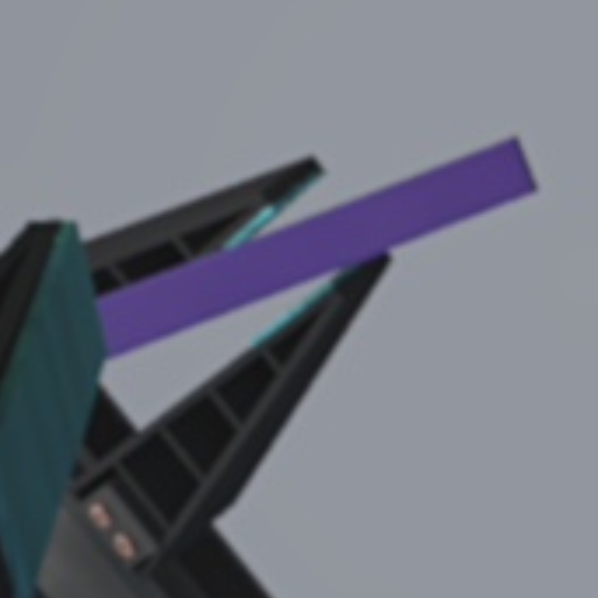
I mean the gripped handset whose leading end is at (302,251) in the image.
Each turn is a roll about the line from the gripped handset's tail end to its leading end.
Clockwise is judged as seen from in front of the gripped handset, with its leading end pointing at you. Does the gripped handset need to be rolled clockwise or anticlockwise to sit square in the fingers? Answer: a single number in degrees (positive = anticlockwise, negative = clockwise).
16
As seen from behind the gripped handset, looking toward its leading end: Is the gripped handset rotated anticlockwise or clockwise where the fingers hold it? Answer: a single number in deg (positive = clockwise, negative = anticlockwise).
-16
